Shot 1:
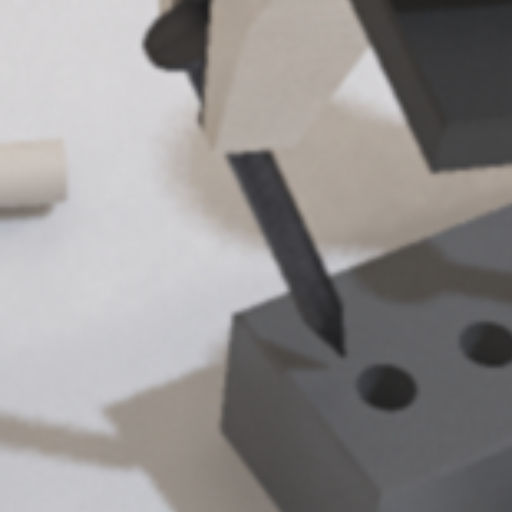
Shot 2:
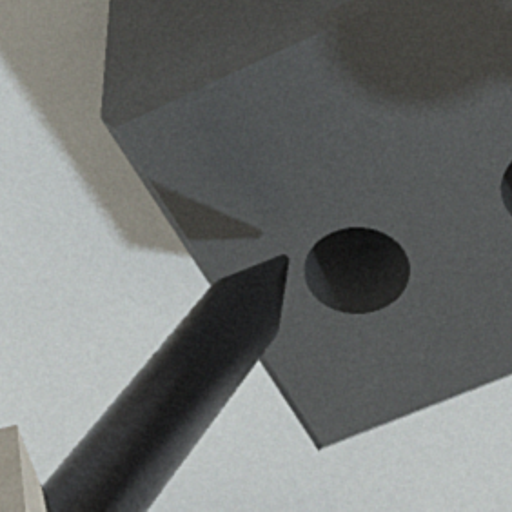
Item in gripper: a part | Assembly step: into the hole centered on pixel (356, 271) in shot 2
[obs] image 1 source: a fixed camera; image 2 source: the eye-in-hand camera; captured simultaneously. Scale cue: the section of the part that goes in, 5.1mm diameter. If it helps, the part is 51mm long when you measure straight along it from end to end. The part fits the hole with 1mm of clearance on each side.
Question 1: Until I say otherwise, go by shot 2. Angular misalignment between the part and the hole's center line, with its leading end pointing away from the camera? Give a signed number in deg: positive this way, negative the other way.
+9
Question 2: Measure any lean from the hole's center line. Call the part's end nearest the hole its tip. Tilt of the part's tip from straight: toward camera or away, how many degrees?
Away, 9°
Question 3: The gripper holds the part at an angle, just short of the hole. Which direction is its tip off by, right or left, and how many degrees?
Right, 23 degrees
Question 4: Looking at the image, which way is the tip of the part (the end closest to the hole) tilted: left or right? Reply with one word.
right
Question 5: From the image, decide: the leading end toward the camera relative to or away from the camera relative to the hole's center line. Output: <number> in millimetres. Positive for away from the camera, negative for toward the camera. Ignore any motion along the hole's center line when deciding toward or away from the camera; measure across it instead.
-3.2
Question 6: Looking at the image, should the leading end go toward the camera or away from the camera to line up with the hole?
Away
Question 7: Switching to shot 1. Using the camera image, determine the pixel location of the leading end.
(343, 355)
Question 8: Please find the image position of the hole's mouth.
(386, 387)
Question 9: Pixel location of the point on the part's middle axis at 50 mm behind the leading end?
(194, 38)
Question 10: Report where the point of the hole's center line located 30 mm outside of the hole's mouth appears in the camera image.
(415, 208)
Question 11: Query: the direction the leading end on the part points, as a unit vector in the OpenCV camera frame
[0.38, 0.78, 0.49]
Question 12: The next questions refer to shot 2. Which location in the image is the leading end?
(284, 259)
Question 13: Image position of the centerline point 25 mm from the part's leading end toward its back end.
(126, 459)
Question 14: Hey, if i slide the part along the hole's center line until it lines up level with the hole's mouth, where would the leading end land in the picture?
(282, 238)
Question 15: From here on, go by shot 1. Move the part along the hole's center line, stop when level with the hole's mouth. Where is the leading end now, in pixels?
(341, 369)
